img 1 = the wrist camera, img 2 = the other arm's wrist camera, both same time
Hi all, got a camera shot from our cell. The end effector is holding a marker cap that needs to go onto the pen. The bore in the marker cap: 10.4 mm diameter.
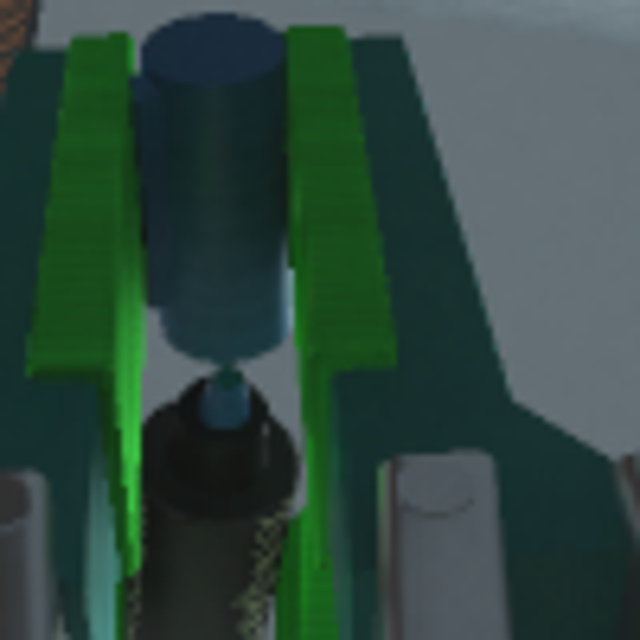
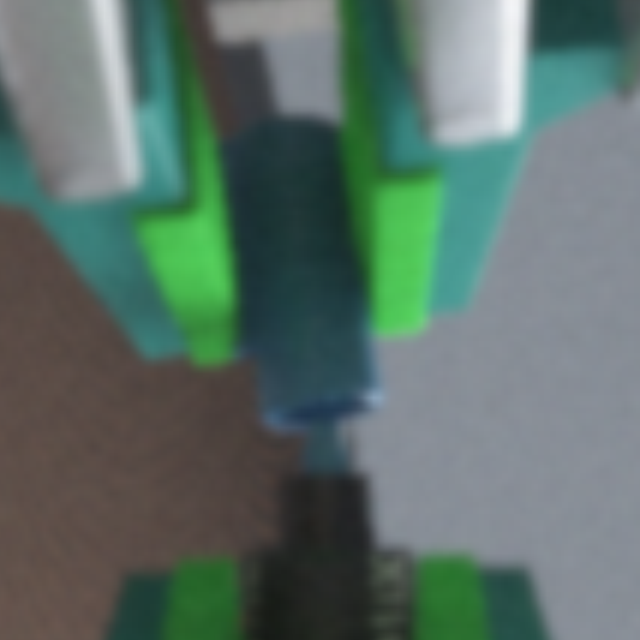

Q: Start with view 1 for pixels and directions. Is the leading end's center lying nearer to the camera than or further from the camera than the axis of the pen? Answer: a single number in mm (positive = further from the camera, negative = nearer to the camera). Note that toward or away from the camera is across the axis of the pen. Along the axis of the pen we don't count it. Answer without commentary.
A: 5
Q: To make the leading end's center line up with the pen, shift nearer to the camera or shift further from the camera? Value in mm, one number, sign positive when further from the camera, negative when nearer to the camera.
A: -5
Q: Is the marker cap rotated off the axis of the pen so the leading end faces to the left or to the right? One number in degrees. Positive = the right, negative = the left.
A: 9
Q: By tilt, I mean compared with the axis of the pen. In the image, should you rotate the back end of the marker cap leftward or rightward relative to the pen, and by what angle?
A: Rightward, 9°
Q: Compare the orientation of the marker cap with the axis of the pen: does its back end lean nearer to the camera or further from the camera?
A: further
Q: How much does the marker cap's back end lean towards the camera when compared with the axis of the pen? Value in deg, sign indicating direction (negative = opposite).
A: -8
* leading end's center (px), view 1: (226, 323)
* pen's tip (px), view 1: (227, 377)
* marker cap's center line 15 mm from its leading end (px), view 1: (219, 192)
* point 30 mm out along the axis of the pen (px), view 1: (264, 133)
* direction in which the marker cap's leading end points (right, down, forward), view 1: [0.01, 0.86, 0.50]
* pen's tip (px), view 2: (324, 423)
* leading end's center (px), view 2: (323, 412)
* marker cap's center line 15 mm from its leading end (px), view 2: (302, 269)
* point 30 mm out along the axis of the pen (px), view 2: (321, 117)
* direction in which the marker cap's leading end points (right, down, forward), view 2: [0.16, 0.98, -0.08]
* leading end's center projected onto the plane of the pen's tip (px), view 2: (323, 426)
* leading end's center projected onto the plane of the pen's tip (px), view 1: (225, 333)
